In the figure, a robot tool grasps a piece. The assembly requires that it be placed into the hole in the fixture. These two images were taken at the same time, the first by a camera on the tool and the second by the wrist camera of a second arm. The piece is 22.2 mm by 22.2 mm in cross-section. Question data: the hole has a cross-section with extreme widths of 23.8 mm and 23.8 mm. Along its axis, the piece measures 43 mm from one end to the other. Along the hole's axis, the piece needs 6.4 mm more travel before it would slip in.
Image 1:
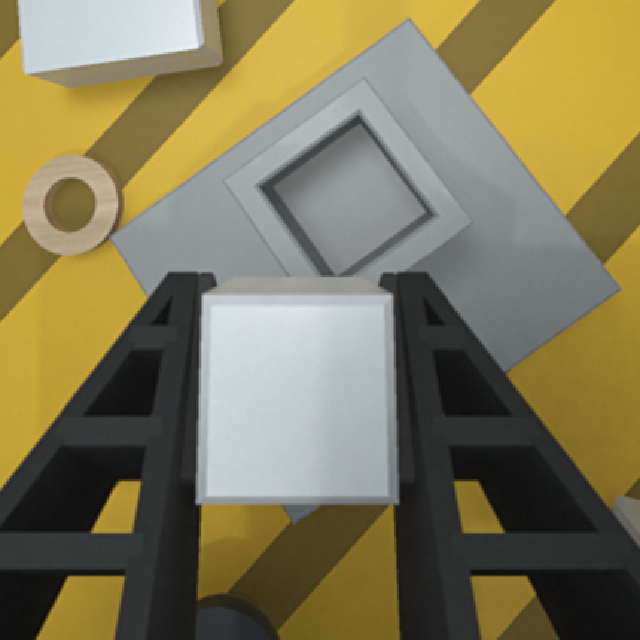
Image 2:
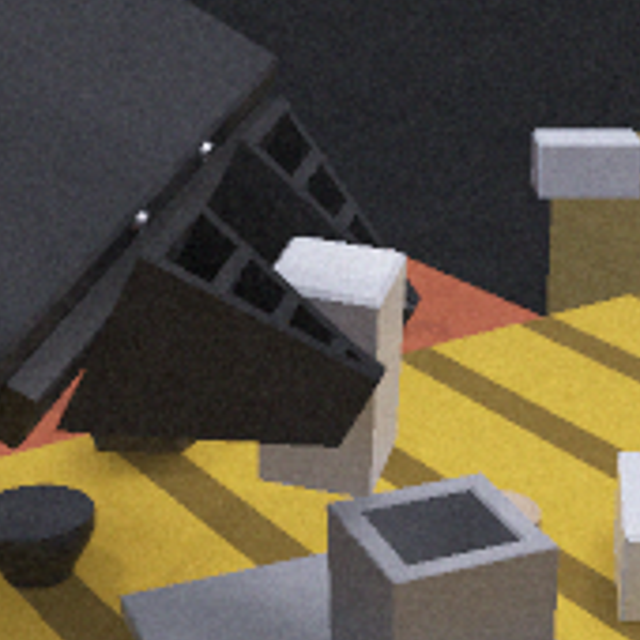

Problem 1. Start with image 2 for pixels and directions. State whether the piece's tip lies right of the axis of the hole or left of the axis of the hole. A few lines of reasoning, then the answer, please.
Tip at x=328, y=463, hole at x=440, y=523
Gap along the axis ≈ 6.4 mm
Pushed straight in, it lands at x=329, y=492
Its miss has a component of 110.0 px left
Scale that way ≈ 5.1 px/mm
Offset = 110.0 / 5.1 = 21.6 mm
So: left
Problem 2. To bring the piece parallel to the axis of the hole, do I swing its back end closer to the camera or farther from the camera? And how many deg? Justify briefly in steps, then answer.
If it were straight, the piece would be seen about 64° from end-on
It's seen about 57° from end-on
Its back end leans 64 - 57 = 7° closer to the camera, so its tip points farther from the camera
So: 7° farther
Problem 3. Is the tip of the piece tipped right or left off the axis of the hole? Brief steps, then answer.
Tip at x=328, y=463
30 mm back along its center line: x=332, y=329
If it were straight, that would be at x=324, y=321
The difference has a component of 8.8 px right
At about 5.34 px/mm, that's 8.8 / 5.34 = 1.6 mm
Its back end leans asin(1.6 / 30) = 3° that way, so its tip points left
So: left
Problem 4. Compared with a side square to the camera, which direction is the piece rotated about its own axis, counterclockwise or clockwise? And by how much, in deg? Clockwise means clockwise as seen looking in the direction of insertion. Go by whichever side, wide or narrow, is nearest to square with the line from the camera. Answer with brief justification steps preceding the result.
Across its tip, its midline runs from x=280, y=455 to x=377, y=471
Square to the camera, that would run from x=278, y=461 to x=378, y=464
So it's rolled about 14° clockwise
So: 14° clockwise
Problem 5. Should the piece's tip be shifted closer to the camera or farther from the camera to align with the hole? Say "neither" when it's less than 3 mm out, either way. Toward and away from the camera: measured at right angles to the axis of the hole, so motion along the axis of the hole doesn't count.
closer
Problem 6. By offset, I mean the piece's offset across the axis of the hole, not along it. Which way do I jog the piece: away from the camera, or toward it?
toward
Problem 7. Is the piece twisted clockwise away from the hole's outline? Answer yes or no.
Yes
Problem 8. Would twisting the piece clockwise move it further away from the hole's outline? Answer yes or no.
Yes
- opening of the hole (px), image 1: x=345, y=201
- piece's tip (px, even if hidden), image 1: x=297, y=341
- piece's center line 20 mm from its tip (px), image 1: x=297, y=361
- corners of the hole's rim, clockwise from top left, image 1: x=258, y=186, x=358, y=113, x=435, y=216, x=331, y=291
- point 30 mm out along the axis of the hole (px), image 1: x=337, y=205
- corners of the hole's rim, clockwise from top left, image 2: x=360, y=508, x=469, y=486, x=522, y=538, x=407, y=563
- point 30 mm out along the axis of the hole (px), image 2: x=441, y=380
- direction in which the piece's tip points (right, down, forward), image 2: [-0.10, 0.83, 0.55]
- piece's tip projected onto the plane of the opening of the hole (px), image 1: x=301, y=333
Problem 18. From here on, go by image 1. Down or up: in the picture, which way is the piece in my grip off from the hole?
down
